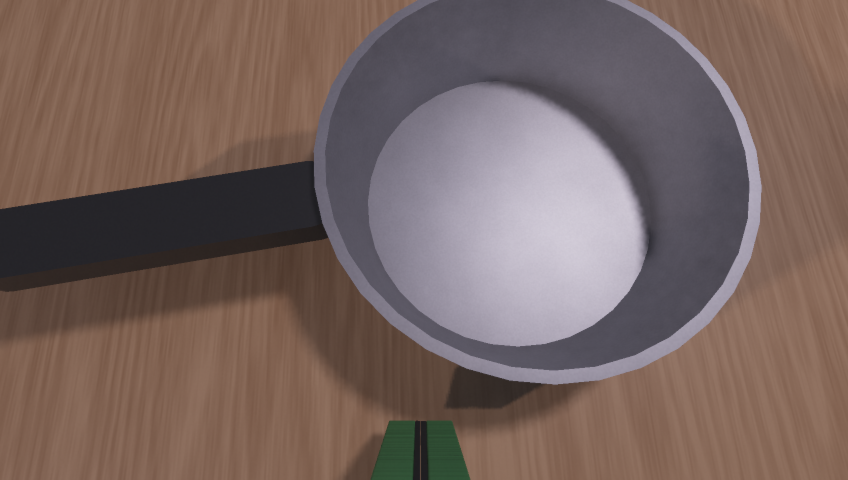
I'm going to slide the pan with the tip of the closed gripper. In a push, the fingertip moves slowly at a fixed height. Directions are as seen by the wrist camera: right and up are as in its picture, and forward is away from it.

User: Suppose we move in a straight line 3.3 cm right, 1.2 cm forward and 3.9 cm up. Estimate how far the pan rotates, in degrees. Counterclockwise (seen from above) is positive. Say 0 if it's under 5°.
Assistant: 14

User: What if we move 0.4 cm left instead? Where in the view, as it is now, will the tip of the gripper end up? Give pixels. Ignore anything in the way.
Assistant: [407, 438]

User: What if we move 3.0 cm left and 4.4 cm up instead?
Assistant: [328, 301]

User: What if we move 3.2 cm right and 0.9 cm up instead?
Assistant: [519, 409]

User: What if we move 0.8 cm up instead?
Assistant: [420, 414]
